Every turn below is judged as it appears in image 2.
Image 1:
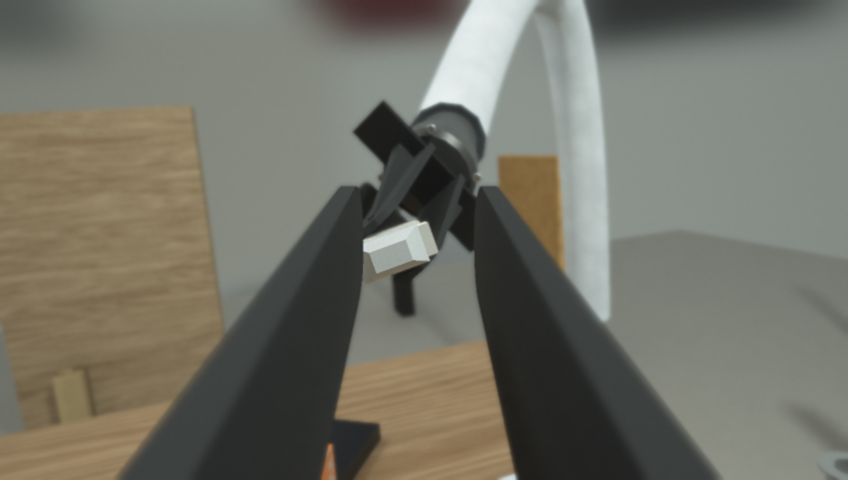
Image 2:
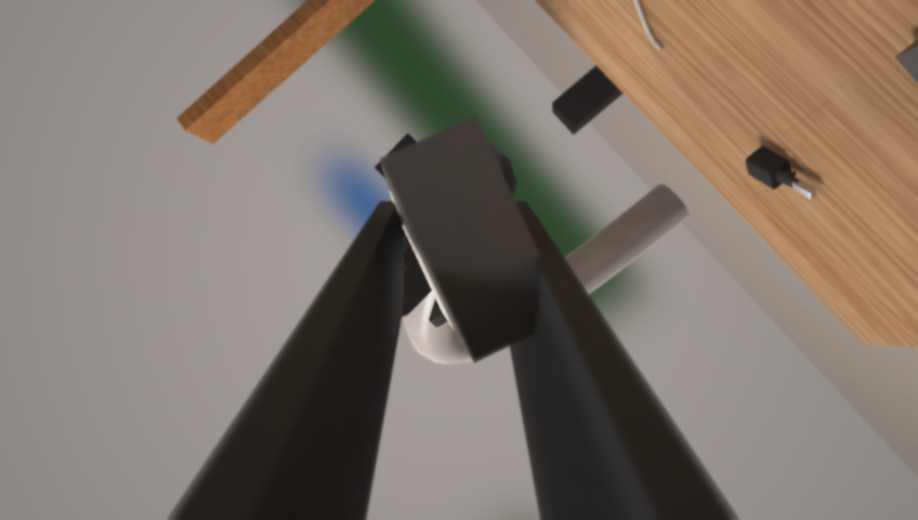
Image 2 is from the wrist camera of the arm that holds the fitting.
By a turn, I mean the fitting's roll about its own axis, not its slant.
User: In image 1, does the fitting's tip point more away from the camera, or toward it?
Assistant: toward
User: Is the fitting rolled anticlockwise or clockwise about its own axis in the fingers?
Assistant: anticlockwise
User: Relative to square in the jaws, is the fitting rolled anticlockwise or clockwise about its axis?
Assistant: anticlockwise
